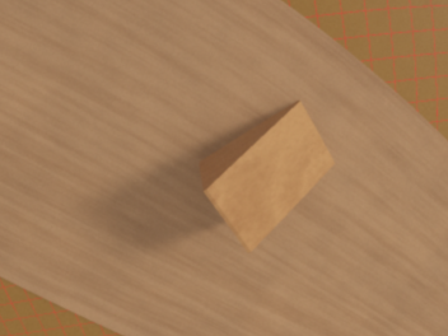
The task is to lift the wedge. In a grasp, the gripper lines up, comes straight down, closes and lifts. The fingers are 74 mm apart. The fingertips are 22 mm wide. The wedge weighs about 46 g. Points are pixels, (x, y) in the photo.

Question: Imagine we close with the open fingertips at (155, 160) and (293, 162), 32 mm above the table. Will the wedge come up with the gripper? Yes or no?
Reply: No
